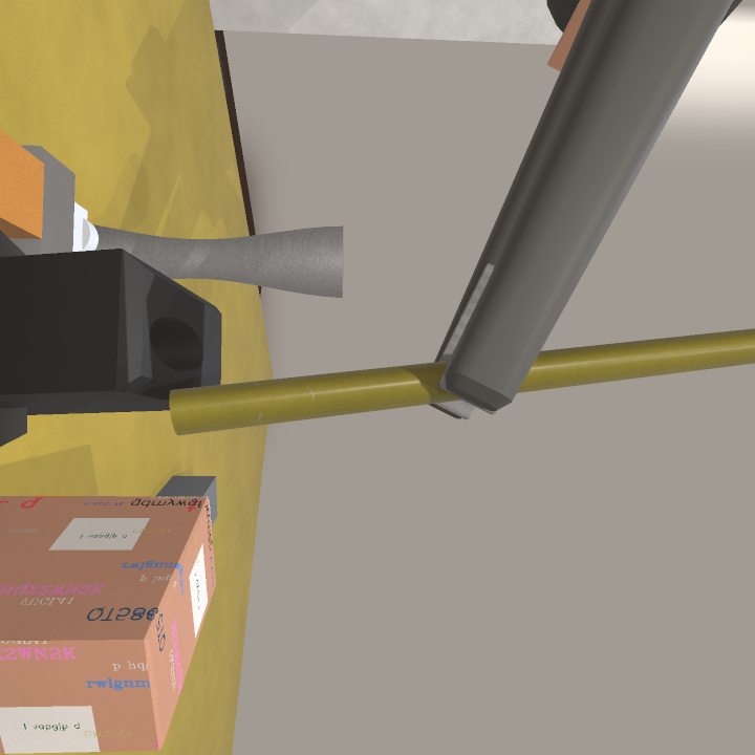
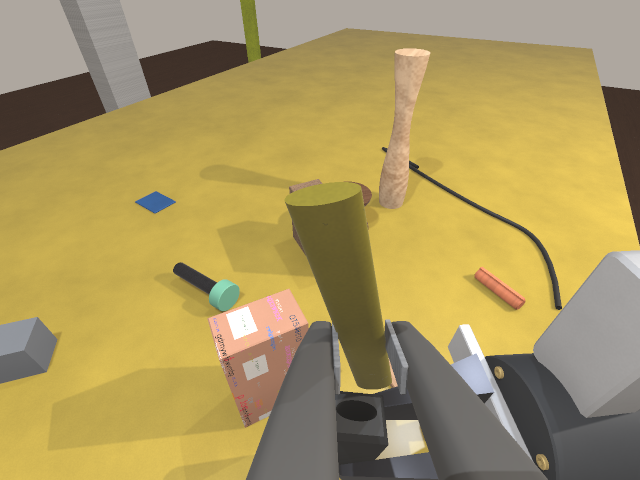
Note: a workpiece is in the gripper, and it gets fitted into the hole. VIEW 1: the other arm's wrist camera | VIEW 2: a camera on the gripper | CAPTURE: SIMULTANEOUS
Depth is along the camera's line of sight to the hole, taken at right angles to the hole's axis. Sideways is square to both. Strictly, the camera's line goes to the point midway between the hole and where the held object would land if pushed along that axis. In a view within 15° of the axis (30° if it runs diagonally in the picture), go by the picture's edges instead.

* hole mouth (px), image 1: (179, 345)
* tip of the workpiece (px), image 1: (175, 413)
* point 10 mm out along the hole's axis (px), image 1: (249, 342)
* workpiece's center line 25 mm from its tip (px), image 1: (371, 390)
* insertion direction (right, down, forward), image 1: [-0.99, 0.04, 0.13]
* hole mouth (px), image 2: (356, 410)
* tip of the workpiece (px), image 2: (374, 382)
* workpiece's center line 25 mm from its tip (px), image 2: (367, 356)
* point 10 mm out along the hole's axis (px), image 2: (363, 399)
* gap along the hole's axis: 3.1 mm
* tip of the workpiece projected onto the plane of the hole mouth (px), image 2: (371, 385)
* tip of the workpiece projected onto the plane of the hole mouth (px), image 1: (152, 413)
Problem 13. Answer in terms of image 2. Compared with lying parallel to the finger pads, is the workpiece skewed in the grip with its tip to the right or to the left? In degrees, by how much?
11.7 degrees right
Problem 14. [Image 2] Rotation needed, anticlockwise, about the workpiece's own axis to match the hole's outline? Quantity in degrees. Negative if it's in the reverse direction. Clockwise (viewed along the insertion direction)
-1.1
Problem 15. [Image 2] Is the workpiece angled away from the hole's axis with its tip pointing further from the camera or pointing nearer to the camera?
further
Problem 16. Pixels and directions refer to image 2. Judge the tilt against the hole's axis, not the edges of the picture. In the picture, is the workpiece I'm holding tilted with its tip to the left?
No
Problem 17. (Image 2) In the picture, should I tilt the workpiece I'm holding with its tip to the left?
Yes
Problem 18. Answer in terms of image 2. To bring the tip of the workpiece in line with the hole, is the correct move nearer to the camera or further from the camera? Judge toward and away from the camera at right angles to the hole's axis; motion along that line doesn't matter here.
nearer
